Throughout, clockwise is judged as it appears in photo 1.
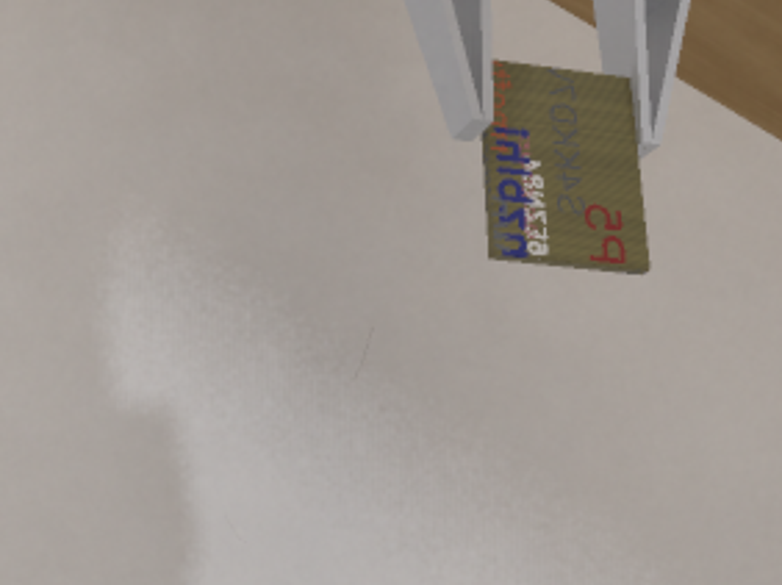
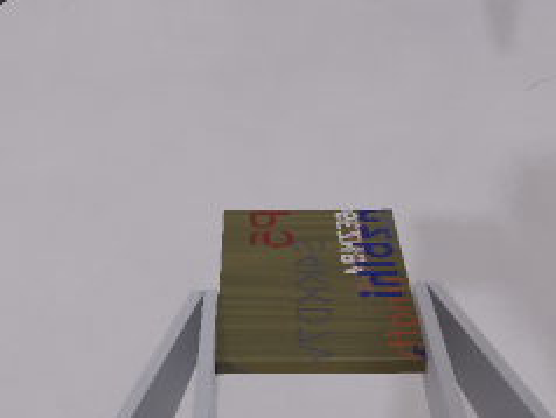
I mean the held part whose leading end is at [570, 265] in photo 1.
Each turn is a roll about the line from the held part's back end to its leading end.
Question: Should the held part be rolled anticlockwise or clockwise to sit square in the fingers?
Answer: clockwise

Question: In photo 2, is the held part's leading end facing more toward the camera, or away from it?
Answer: away
